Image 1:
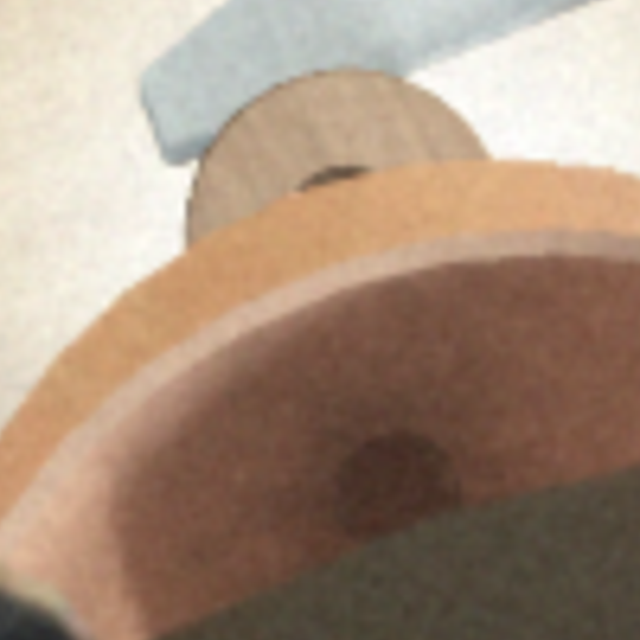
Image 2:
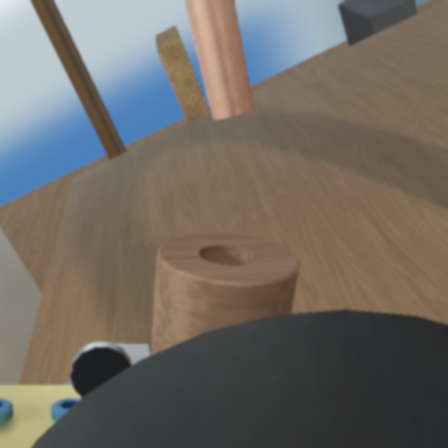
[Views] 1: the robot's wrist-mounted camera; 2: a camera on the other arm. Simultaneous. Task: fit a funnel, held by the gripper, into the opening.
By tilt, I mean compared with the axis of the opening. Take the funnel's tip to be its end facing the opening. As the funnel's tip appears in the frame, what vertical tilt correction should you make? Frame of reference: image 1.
Tip tilted down
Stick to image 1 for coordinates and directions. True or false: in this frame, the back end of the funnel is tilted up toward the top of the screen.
False
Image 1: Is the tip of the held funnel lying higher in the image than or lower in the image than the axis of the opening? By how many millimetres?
2 mm lower
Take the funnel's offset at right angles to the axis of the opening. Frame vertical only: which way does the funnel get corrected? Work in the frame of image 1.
Toward the top
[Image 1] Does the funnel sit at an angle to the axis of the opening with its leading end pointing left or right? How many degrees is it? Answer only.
5 degrees left
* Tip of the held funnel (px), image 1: [303, 240]
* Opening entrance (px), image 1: [346, 231]
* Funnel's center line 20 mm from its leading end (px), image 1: [338, 333]
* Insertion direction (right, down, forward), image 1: [0.06, -0.05, 1.00]
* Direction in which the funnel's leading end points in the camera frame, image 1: [-0.03, -0.35, 0.94]
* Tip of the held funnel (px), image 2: [233, 112]
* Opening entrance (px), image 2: [227, 255]
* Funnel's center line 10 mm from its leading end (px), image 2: [216, 35]
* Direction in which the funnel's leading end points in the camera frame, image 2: [0.29, 0.86, 0.42]
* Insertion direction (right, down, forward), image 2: [-0.03, 0.88, 0.47]
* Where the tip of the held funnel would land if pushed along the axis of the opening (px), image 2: [218, 247]
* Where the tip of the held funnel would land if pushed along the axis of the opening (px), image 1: [303, 263]
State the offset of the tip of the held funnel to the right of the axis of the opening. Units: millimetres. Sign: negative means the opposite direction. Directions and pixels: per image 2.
-1
